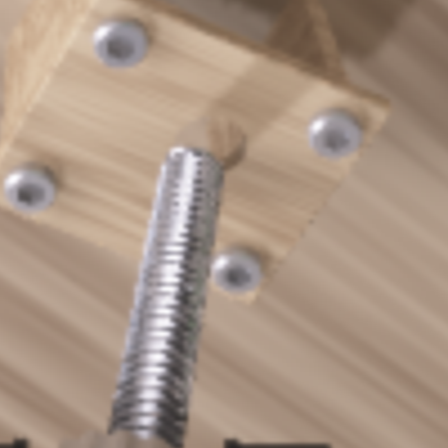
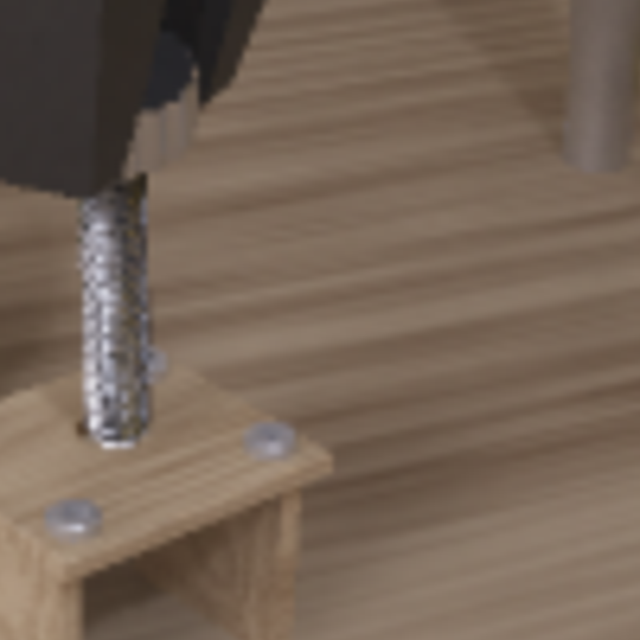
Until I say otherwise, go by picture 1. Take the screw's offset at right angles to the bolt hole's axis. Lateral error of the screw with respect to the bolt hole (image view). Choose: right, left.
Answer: Left
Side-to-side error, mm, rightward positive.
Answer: -2.6 mm
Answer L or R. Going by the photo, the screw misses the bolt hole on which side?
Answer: L
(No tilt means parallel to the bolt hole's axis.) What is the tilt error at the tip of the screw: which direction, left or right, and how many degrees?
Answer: Right, 13.6°
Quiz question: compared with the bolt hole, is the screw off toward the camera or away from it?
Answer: Away from it
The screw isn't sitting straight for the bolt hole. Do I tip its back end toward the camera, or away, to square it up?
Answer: Toward
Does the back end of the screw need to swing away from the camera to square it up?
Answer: No
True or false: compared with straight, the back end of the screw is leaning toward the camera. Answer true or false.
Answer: false
